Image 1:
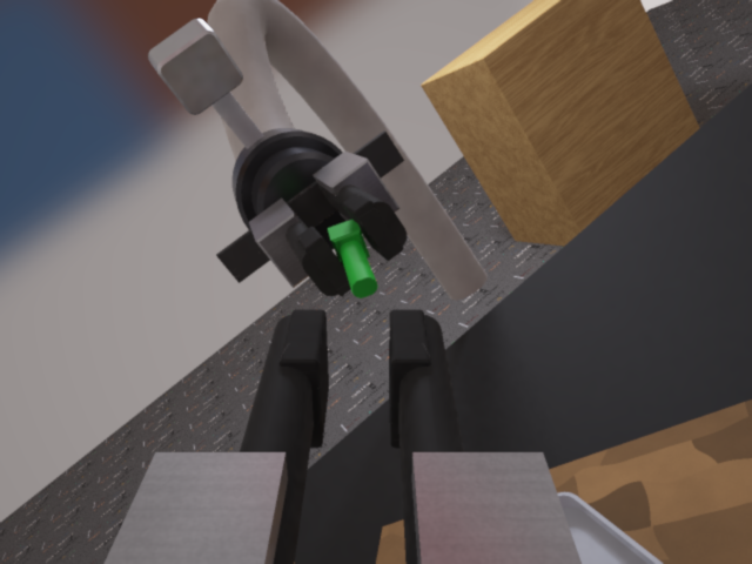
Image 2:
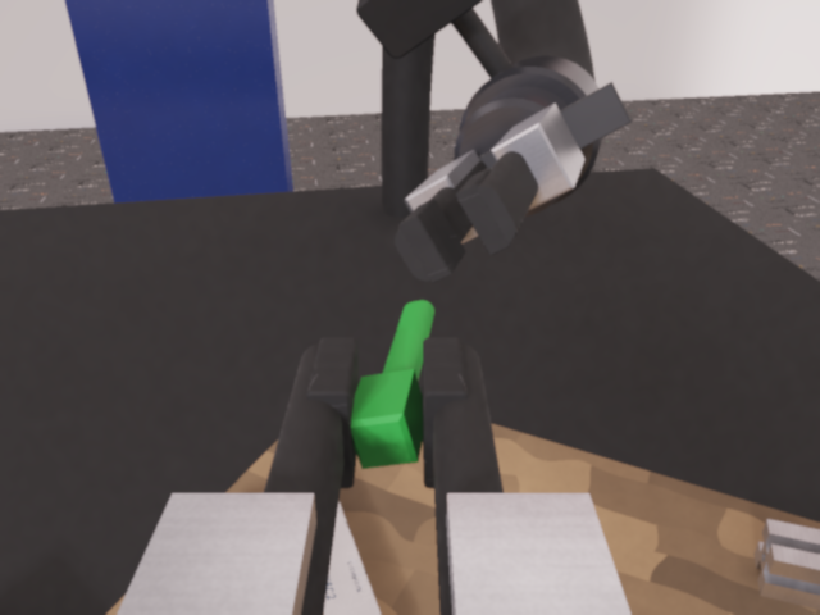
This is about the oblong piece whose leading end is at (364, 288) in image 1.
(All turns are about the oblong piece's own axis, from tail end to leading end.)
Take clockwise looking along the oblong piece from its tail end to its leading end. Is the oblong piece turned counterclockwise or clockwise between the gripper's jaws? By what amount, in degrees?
Counterclockwise, 14.9°
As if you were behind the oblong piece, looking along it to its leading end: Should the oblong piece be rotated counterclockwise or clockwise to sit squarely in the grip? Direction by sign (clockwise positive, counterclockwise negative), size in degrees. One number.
+14.9
